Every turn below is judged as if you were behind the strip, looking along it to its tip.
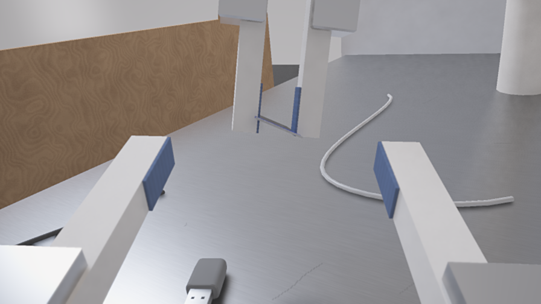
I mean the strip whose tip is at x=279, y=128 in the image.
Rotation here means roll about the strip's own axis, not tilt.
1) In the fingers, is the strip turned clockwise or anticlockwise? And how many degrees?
18° anticlockwise
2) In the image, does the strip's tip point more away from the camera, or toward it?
Toward
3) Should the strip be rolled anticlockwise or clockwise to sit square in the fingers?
Clockwise
